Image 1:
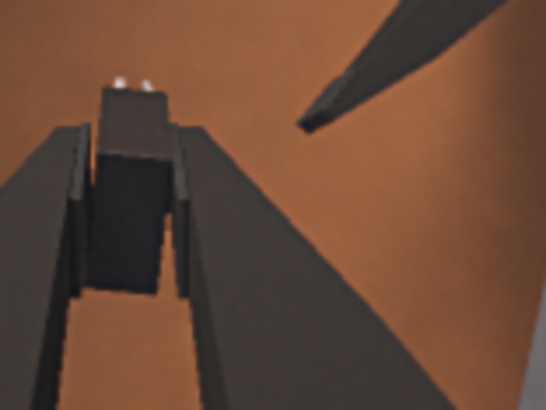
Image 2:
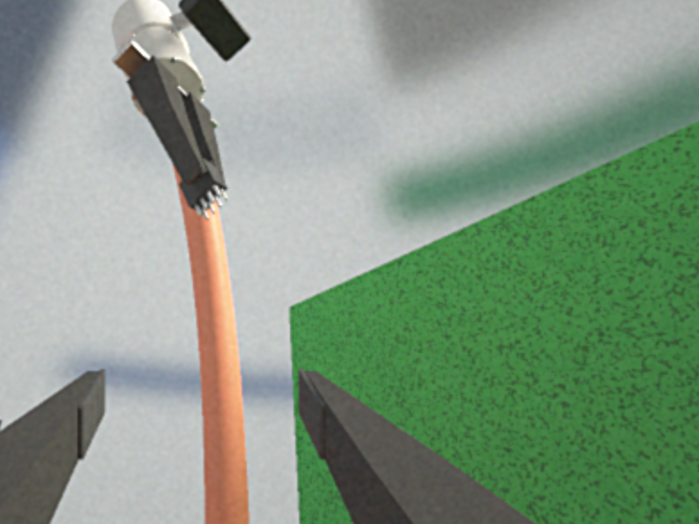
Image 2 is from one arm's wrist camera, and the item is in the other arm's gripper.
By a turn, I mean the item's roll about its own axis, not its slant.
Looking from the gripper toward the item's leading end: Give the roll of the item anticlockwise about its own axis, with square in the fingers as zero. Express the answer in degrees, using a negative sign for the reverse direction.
-6
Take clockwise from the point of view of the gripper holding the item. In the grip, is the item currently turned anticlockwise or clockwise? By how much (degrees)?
6° clockwise
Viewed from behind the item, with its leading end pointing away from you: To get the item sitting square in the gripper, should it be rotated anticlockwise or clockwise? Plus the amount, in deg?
6° anticlockwise
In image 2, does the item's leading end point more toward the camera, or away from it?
Toward
